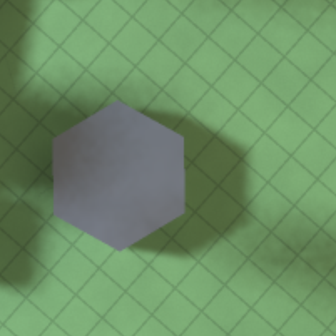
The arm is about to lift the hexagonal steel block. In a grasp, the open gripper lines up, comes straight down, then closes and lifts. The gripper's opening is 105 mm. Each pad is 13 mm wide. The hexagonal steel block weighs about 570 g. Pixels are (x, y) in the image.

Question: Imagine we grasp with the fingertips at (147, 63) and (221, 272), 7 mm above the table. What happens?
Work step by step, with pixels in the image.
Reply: Way in: clear.
The fingers overlap it by 17 mm from their tips.
They meet a corner or a slope.
That's too steep for friction to hold.
Answer: It slips out as the fingers close.
